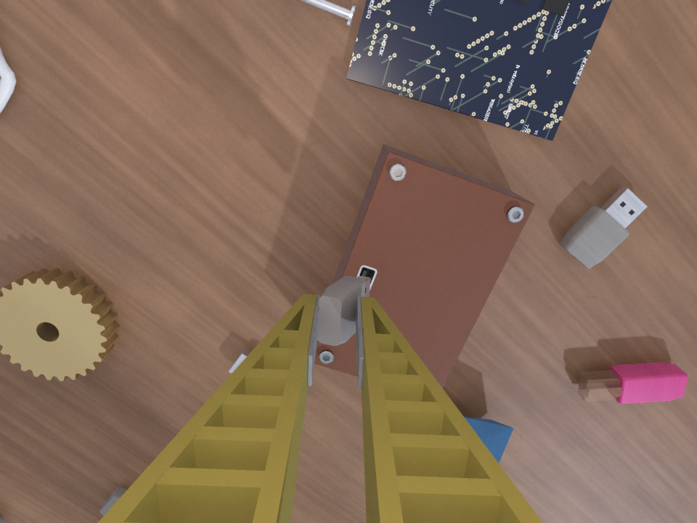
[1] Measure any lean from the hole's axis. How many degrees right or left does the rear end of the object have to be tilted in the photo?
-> 19° right.
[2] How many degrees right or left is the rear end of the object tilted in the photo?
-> 19° left.
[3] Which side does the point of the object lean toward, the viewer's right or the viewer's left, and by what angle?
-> The viewer's right, 19°
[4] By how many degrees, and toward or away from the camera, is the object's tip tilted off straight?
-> 10 degrees, away from the camera.
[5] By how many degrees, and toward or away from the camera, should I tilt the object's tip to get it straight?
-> 10 degrees, toward the camera.
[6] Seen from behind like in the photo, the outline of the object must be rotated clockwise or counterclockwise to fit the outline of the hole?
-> clockwise
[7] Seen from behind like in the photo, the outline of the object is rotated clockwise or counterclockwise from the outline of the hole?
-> counterclockwise
